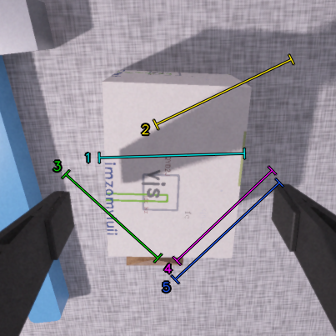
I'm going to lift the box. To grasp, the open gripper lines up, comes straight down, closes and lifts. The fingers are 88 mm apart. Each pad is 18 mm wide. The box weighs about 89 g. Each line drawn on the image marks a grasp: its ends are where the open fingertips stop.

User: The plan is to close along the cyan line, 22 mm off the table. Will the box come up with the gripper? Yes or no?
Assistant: Yes
